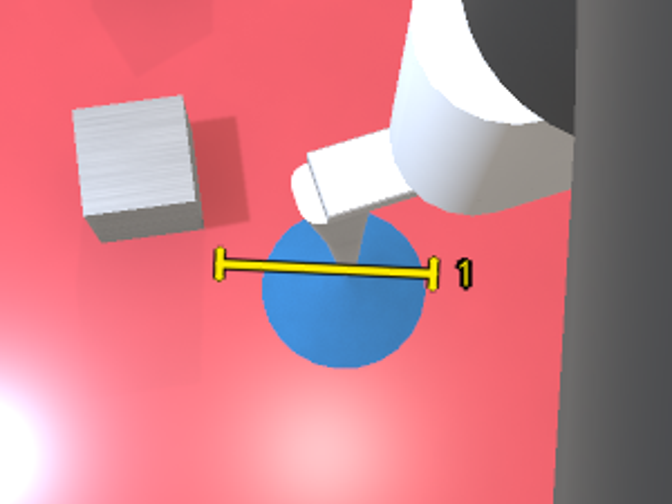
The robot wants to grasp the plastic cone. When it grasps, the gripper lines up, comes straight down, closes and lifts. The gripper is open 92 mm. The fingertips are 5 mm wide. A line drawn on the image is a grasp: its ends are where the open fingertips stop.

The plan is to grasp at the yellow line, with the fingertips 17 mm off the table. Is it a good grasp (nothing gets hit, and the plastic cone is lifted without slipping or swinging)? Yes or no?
No
